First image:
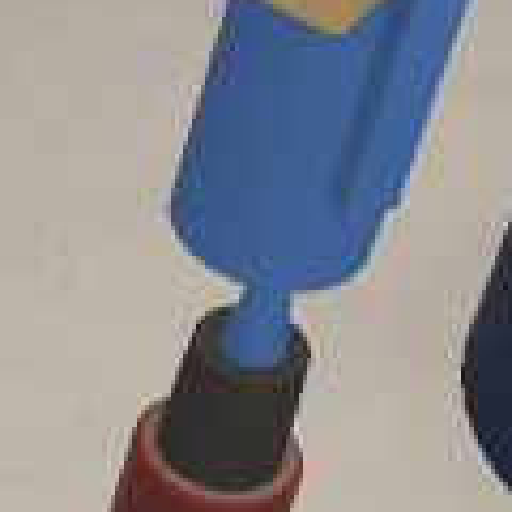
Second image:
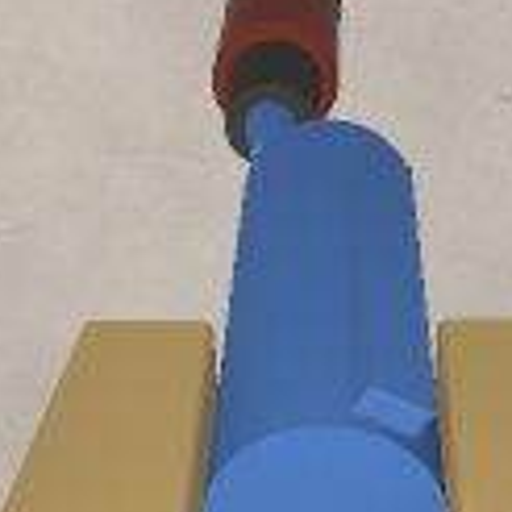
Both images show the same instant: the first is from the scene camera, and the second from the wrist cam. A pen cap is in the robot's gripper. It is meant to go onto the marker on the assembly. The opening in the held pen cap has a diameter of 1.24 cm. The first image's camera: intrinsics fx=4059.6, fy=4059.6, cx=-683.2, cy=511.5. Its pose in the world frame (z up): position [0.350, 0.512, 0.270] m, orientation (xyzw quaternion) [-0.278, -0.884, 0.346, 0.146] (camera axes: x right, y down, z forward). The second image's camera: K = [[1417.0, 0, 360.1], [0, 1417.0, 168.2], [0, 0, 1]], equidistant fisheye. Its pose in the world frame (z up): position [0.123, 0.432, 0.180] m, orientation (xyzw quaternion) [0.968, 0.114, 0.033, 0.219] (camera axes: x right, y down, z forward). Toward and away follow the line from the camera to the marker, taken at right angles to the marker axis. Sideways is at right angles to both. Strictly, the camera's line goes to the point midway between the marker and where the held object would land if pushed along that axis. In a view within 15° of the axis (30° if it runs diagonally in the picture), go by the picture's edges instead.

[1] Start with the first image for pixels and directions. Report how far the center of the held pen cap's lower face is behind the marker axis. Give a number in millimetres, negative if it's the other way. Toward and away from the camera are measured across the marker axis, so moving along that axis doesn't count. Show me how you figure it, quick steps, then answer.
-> The first image: leading end at (269, 226), marker at (274, 274)
The second image: leading end at (328, 195), marker at (267, 158)
Let g be the gap along the axis, d the offset away from the first image's camera, and s the offset to the right in the first image
s ≈ -1.5 mm
In the first image it looks 3.5 mm out along the axis: 0.77 g + 0.64 d = 3.5
In the second image it looks 6.2 mm across the axis (right is positive): -0.9 d - 0.44 s = 6.2
Solving: g = 9.7 mm, d = -6.2 mm
So: -6.2
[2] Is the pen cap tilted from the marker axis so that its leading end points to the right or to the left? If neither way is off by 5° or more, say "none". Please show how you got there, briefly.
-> Leading end at (269, 226)
10 mm back along its center line: (300, 130)
If it were straight, that would be at (300, 130)
The difference has a component of 0.0 px to the right
At about 13.19 px/mm, that's 0.0 / 13.19 = 0.0 mm
Its rear end leans asin(0.0 / 10) = 0° that way
So: none
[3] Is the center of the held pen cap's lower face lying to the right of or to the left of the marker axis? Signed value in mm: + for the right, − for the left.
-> -1.5
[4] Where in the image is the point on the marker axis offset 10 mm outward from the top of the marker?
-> (304, 182)
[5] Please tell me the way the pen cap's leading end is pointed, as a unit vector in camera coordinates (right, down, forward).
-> [-0.07, 0.69, 0.72]
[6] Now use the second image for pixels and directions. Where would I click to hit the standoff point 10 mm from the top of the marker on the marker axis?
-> (262, 202)
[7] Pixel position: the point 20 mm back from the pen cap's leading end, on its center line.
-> (327, 304)
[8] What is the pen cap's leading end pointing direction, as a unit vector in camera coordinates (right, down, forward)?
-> [-0.01, -0.43, 0.90]
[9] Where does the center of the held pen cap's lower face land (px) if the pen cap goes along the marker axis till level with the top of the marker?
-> (329, 152)
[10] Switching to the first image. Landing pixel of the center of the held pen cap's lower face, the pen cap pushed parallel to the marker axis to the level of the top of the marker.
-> (241, 315)
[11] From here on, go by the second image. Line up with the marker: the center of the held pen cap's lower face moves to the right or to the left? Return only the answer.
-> Left
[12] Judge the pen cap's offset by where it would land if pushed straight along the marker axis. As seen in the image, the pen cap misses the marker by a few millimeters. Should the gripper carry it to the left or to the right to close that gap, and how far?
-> To the left, 6.3 mm
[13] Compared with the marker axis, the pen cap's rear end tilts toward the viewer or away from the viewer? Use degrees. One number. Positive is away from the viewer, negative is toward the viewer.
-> 0
